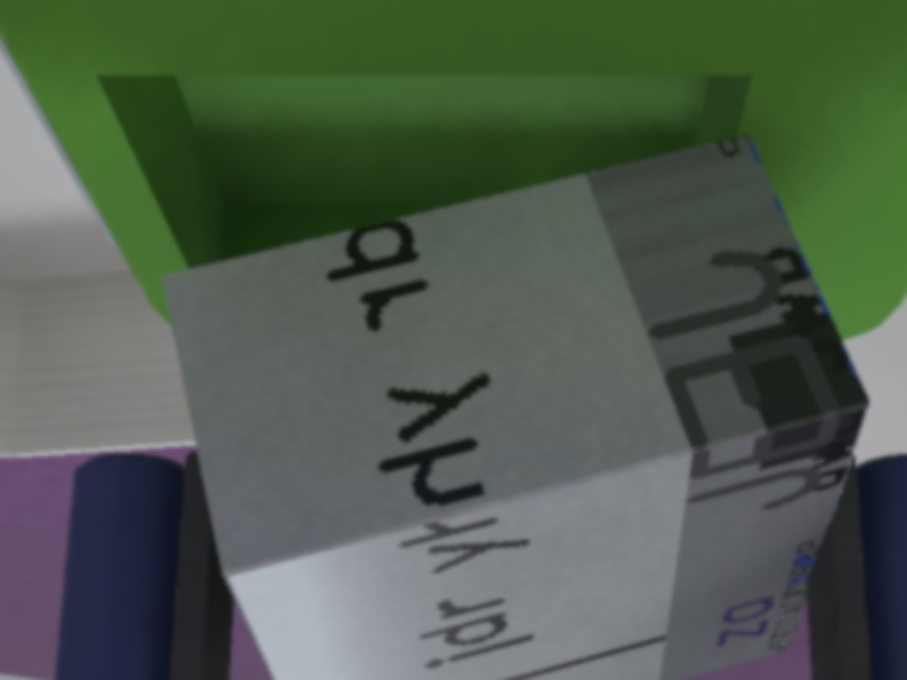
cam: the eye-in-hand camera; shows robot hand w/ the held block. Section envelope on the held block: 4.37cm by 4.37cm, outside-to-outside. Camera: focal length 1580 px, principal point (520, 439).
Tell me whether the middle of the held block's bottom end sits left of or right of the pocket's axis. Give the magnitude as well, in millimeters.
3.1 mm right
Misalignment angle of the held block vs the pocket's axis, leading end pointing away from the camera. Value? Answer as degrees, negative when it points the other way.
12
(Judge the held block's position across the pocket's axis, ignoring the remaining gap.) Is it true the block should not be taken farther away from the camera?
Yes
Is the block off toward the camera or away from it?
away
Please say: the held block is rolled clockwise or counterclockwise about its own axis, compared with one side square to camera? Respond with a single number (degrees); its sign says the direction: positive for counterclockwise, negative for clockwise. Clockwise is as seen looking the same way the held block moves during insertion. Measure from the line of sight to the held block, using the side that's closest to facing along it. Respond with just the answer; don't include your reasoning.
-6
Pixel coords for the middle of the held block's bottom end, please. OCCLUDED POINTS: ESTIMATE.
(475, 362)
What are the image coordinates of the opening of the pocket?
(440, 221)
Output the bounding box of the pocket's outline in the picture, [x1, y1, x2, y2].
[96, 75, 752, 326]
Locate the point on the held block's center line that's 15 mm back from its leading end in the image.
(524, 515)
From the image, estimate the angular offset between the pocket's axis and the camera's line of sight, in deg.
64
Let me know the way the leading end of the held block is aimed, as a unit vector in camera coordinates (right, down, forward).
[-0.27, -0.84, 0.48]
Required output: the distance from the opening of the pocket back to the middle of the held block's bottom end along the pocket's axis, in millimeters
11.1
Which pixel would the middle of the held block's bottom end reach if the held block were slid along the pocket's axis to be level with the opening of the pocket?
(476, 241)
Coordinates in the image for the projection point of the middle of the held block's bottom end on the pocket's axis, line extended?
(437, 345)
